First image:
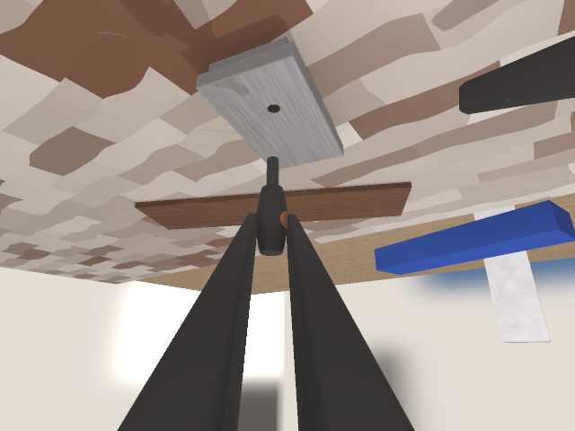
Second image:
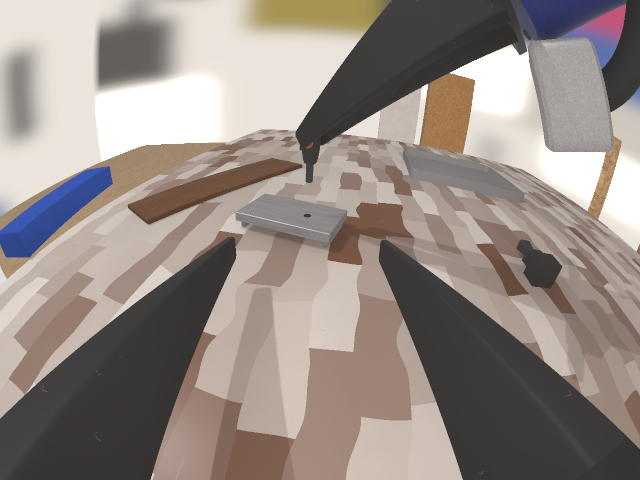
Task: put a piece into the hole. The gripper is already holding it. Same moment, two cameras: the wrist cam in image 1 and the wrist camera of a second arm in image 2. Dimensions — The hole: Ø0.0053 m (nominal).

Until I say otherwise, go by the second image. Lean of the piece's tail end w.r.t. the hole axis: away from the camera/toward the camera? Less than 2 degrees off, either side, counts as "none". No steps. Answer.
none
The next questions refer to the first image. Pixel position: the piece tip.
(272, 159)
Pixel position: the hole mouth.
(273, 108)
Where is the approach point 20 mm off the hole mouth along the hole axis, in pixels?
(273, 151)
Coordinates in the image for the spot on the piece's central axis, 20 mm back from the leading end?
(272, 208)
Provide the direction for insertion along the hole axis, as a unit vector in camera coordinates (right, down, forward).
[0.00, -0.93, 0.37]
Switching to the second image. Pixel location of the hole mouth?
(307, 215)
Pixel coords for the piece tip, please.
(309, 181)
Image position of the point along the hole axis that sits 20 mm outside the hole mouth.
(308, 187)
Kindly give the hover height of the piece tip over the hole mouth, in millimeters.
23.6
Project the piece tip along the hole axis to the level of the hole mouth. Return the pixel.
(307, 215)
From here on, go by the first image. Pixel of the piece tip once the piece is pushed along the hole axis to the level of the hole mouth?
(273, 108)
